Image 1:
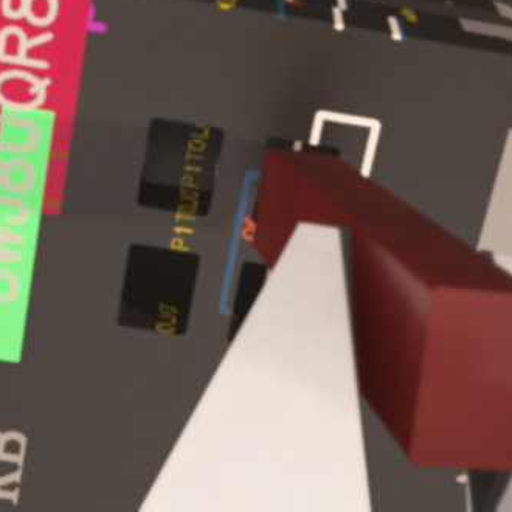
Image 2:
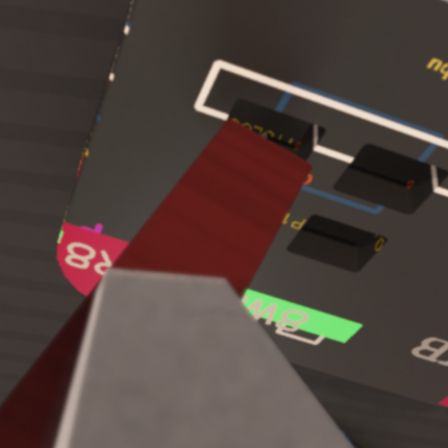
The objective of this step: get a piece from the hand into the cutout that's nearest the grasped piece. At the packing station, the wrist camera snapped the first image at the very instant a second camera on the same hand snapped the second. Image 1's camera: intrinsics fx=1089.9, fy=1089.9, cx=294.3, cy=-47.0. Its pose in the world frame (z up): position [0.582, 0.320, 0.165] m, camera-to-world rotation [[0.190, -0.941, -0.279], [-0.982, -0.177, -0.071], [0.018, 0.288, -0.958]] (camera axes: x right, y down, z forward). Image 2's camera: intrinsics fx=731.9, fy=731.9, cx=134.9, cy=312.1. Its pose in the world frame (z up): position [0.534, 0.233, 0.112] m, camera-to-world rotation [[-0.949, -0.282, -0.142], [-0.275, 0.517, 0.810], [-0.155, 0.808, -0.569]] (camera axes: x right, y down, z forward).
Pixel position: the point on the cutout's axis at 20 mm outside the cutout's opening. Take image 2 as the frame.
[260, 239]

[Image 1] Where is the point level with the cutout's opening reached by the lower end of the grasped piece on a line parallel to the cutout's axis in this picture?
[294, 177]

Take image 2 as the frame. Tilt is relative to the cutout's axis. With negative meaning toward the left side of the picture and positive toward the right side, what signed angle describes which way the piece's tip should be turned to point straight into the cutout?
-14°

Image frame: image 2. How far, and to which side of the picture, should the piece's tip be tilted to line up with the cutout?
14° to the left

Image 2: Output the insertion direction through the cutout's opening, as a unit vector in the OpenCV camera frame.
[0.16, -0.81, 0.57]

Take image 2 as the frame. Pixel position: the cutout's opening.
[267, 139]

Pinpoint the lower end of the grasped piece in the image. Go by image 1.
[295, 200]

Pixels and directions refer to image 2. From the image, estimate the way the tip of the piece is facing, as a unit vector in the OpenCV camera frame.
[0.41, -0.59, 0.70]

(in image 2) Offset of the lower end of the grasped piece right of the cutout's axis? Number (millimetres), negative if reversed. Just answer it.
-1.5

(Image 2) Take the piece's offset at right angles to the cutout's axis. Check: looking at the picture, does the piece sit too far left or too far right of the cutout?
Too far left

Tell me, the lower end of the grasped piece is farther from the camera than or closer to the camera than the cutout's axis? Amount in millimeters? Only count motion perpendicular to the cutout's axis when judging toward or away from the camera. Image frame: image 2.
Closer, 0.1 mm

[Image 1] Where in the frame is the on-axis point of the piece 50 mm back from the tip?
[417, 318]

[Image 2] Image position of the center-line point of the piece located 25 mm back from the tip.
[194, 262]

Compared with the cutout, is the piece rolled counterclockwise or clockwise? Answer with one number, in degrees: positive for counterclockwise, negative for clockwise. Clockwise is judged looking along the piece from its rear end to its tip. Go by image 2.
0

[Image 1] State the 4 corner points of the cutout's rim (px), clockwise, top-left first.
[267, 136], [340, 148], [321, 235], [250, 224]

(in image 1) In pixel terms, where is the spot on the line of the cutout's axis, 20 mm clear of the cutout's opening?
[297, 265]

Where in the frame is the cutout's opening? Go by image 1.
[295, 186]

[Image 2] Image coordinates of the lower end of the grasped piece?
[255, 168]

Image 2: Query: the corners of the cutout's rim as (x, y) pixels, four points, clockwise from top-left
[237, 97], [328, 128], [295, 177], [211, 148]

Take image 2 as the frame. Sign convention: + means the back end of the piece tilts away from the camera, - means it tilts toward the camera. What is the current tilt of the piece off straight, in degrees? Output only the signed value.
-15

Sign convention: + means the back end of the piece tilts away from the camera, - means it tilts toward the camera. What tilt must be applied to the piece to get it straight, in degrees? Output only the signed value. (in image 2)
+15

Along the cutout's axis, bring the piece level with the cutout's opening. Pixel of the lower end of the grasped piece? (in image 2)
[257, 137]

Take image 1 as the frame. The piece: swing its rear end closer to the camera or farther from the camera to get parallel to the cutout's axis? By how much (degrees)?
Farther, 17°

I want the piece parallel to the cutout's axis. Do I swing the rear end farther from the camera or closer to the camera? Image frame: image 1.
Farther
